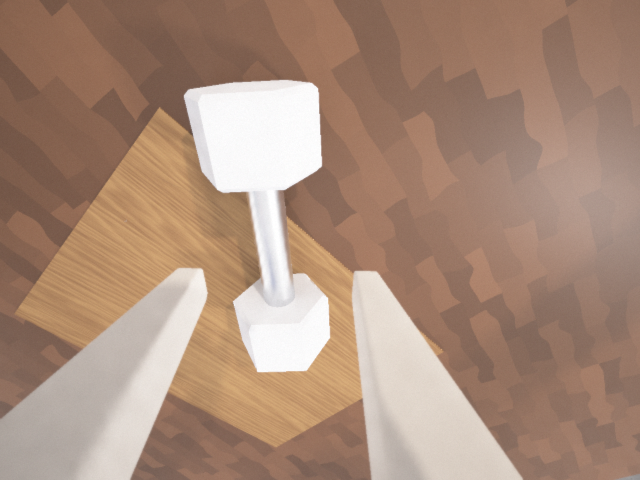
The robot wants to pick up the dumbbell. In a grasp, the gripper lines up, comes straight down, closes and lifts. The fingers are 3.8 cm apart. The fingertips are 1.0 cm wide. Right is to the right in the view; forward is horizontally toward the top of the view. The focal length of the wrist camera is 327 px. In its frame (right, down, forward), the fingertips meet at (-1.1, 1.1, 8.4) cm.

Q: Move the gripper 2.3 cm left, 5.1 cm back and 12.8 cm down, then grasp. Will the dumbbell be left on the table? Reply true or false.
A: true

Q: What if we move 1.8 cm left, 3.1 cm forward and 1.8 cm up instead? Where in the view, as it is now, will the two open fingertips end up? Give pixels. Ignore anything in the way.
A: (27, 197) and (260, 201)

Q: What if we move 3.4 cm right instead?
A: (338, 282) and (485, 284)

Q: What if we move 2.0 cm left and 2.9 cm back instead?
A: (157, 358) and (283, 360)

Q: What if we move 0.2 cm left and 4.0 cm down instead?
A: (232, 213) and (337, 215)

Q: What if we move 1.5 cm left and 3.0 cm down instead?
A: (187, 226) and (300, 228)

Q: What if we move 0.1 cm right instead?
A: (208, 281) and (355, 284)

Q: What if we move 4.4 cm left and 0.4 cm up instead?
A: (21, 291) and (175, 293)
